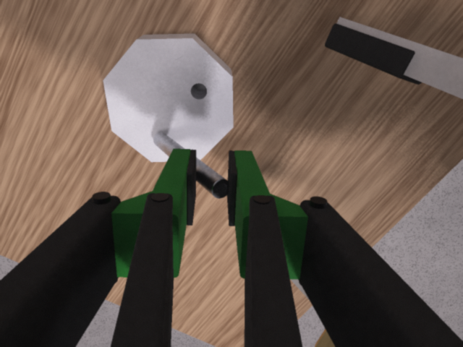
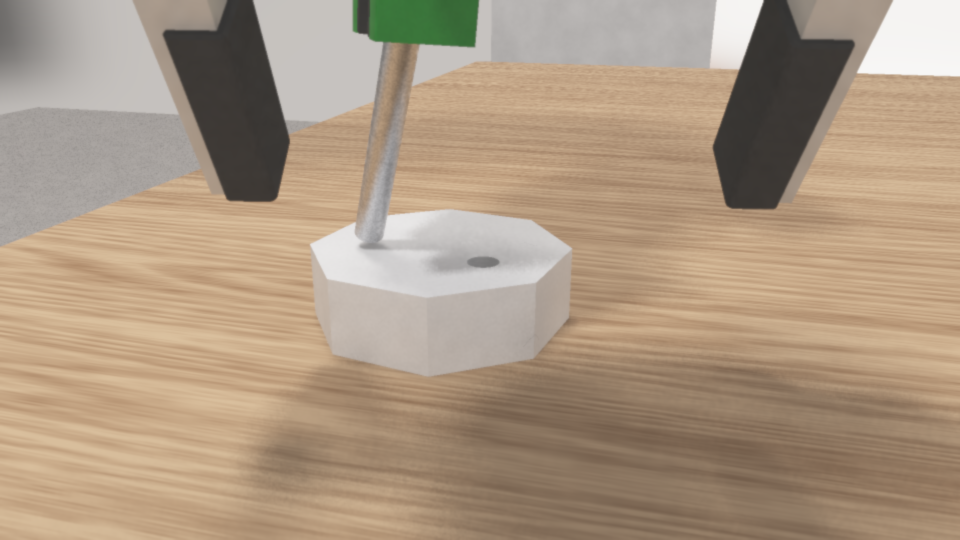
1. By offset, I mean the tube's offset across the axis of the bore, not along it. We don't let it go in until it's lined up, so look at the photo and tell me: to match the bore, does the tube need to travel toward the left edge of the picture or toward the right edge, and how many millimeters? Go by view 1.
Toward the right edge, 11.9 mm

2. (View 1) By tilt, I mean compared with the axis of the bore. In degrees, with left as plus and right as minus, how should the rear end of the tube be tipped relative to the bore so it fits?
+23°

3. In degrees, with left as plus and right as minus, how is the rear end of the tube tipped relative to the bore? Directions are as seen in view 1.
-23°

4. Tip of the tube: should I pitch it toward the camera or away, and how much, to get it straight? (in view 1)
Toward, 14°

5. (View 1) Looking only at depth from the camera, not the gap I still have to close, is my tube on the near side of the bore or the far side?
It's on the far side.
